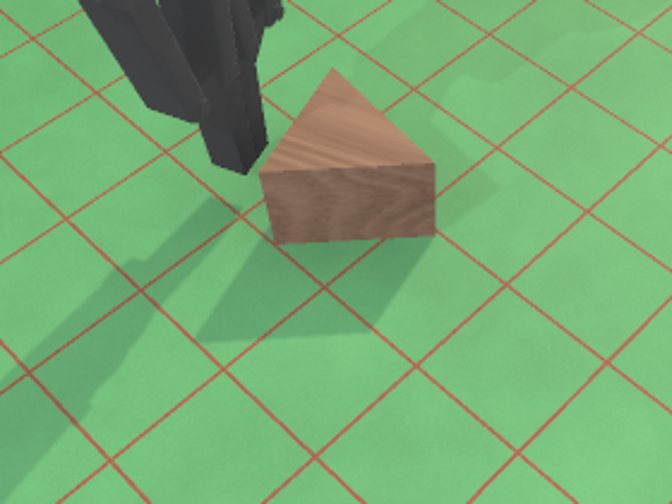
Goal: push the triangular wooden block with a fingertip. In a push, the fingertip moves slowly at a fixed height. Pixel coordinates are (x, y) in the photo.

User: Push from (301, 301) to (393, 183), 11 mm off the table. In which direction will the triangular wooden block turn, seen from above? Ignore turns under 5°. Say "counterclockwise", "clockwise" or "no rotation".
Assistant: counterclockwise
